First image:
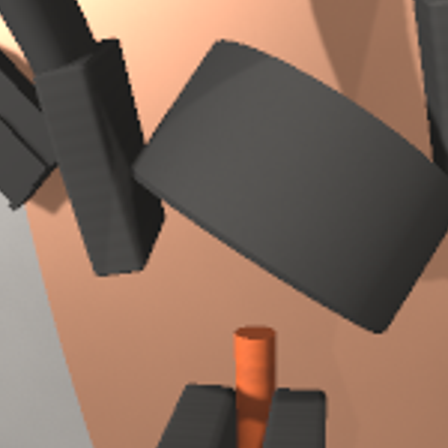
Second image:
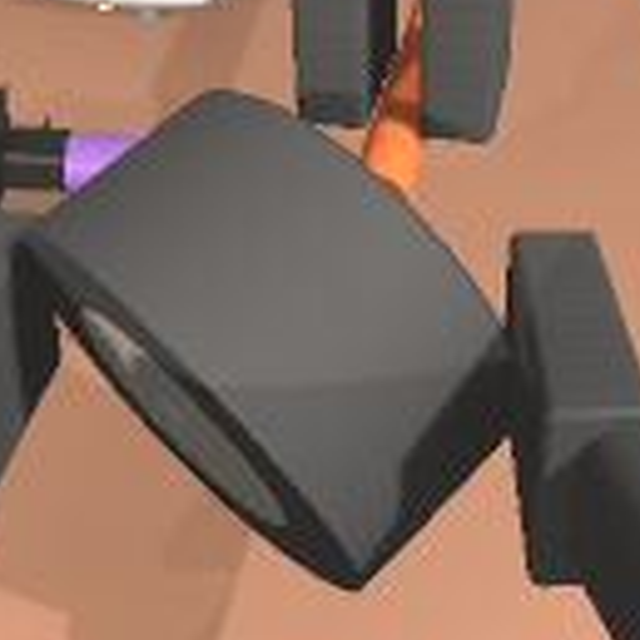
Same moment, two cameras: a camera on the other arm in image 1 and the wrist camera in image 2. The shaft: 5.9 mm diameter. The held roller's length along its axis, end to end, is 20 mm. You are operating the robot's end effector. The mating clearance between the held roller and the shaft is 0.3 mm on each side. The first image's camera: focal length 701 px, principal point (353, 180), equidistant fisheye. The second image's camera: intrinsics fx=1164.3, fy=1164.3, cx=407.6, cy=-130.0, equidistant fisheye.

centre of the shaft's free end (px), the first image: (255, 332)
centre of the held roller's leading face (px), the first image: (254, 255)
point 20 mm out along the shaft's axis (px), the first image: (256, 190)
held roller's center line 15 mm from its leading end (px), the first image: (314, 161)
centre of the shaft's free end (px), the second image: (376, 197)
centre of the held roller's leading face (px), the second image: (349, 268)
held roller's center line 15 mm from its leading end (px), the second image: (227, 379)
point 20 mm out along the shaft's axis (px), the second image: (326, 348)
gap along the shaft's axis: 11 mm
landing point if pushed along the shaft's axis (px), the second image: (376, 187)
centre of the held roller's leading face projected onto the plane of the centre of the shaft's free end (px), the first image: (254, 335)
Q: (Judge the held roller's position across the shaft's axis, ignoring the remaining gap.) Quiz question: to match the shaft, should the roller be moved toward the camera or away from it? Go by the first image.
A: Away from it
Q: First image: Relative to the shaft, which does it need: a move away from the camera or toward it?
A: away
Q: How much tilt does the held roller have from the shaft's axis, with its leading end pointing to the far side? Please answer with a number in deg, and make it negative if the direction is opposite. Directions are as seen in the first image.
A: -10
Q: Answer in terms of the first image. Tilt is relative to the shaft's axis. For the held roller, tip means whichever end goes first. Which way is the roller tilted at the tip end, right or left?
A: Left
